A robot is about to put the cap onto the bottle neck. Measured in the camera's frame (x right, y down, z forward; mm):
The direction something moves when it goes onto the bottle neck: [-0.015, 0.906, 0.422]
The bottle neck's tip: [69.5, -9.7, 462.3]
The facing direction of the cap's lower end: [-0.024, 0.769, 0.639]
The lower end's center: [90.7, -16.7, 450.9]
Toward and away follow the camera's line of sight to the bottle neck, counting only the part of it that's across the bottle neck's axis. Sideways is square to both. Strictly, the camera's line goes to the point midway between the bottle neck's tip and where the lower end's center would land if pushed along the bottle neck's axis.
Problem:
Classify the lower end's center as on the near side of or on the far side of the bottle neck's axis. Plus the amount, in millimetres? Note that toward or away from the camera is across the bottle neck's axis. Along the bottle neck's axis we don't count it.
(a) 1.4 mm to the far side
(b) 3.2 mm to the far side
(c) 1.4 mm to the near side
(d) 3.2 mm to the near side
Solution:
d
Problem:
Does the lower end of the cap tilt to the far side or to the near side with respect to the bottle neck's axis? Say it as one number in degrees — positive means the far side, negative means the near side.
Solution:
14
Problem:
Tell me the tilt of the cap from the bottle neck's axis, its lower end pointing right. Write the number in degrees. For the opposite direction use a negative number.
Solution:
-3
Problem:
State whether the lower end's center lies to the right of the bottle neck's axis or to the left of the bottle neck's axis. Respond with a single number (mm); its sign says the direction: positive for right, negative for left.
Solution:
22.0
